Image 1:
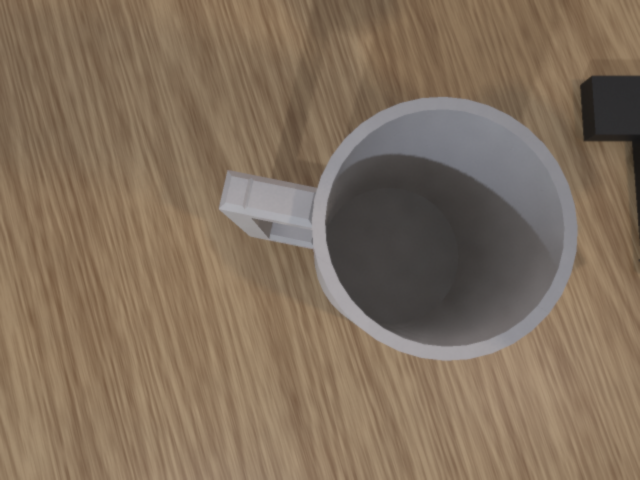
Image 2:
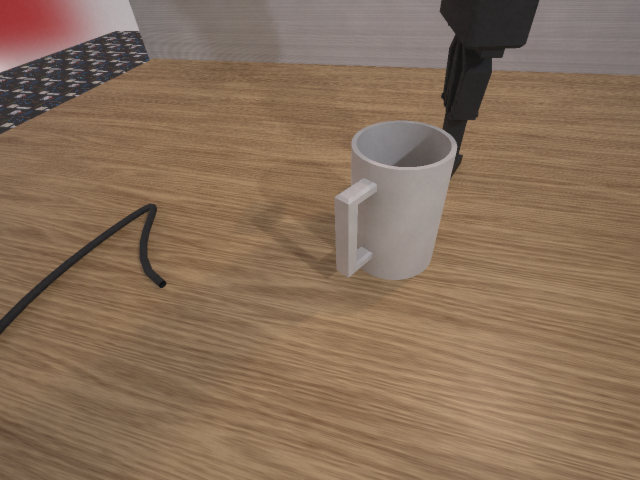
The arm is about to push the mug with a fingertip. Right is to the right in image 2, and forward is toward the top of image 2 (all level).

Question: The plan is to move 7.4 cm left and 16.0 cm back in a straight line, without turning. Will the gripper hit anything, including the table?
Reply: Yes
